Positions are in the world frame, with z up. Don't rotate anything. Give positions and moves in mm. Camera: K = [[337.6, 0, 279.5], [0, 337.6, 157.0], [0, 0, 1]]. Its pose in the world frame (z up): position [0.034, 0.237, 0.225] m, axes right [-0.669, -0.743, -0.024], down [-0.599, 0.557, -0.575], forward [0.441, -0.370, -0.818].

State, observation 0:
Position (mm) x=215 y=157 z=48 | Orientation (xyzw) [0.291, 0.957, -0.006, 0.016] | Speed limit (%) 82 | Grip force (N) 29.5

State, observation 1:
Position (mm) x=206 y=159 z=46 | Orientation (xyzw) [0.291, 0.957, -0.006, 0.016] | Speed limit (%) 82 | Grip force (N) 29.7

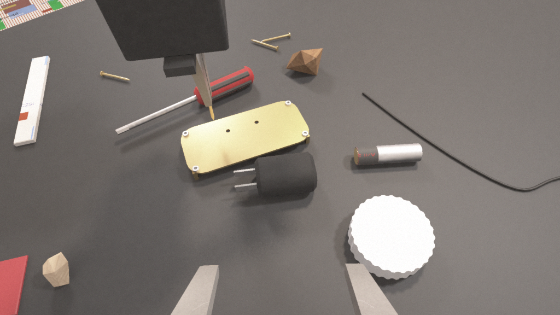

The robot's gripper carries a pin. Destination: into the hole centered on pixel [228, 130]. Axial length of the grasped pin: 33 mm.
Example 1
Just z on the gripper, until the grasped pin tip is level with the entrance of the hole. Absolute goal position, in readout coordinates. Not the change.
x=206 y=159 z=31

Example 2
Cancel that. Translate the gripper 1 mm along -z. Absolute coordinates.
x=206 y=159 z=45

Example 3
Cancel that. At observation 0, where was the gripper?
x=215 y=157 z=48

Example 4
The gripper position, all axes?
x=206 y=159 z=46
